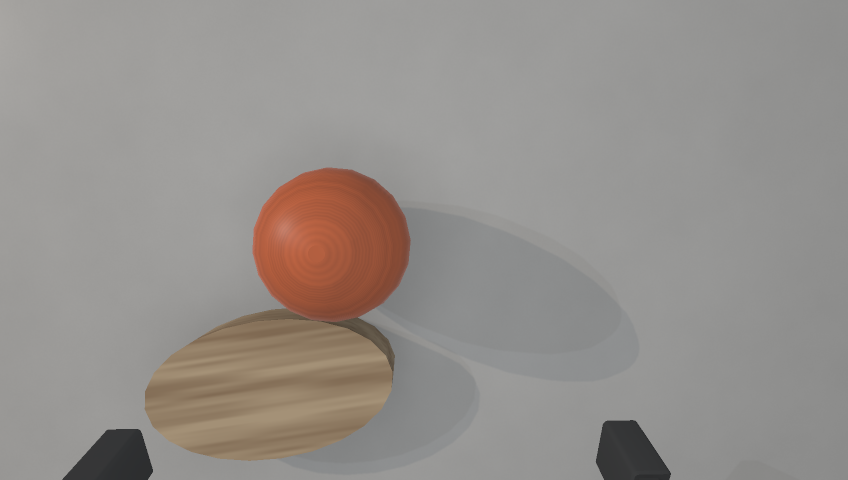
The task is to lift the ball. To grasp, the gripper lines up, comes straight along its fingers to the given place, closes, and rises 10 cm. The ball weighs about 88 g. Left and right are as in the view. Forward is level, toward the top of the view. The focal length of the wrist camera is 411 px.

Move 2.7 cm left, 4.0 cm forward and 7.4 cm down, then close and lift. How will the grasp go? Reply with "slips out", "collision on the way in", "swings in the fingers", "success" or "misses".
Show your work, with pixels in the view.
Open fingertips: (193, 252) and (460, 250)
Their height above the table: 4.0 cm
Way in: clear.
The fingers overlap it by 2.5 cm from their tips.
Width at the pads: 6.2 cm
Once gripped, the pads press on it about 10° from head-on.
Weight: about 88 g
Center of mass: (334, 244)
The pads can hold that.
Answer: success

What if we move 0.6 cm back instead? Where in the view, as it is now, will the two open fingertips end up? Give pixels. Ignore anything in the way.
(150, 474) and (597, 465)

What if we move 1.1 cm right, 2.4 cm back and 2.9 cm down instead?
(246, 467) and (590, 460)
